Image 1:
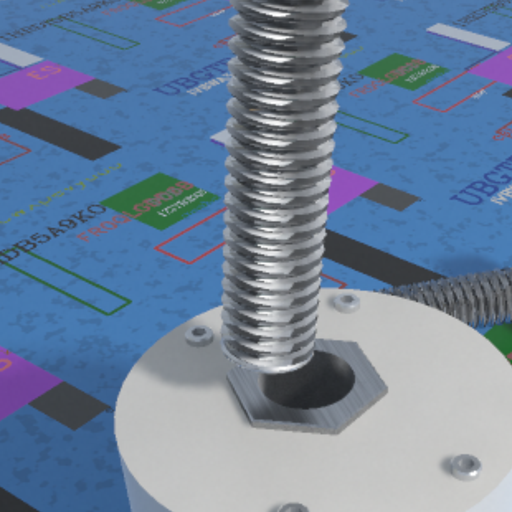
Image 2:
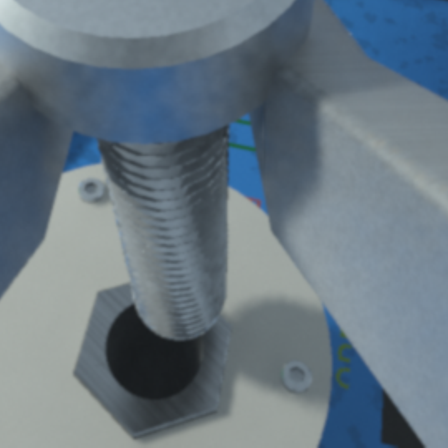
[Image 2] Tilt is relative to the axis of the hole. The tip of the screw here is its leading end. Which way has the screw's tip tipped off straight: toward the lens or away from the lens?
Away from the lens, by 6°.
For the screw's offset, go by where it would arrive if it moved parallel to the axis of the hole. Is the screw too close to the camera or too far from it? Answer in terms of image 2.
Too far
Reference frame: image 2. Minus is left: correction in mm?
-4.8 mm
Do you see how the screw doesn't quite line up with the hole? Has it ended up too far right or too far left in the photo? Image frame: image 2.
It's ended up too far right.
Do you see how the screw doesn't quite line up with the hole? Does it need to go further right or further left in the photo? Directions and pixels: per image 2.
It needs to go further left.
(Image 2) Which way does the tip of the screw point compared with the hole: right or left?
Right
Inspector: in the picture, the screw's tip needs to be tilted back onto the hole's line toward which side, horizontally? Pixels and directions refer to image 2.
Left
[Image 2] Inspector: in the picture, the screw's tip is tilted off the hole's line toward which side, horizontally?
Right
